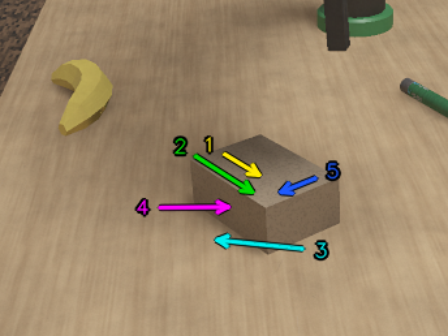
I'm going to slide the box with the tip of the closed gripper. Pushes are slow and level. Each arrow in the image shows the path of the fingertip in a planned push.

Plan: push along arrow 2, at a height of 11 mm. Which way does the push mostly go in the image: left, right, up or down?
right

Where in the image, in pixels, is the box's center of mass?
(264, 190)

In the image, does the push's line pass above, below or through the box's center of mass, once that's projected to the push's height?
Through it

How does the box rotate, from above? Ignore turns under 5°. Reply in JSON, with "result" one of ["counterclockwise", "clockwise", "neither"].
{"result": "neither"}
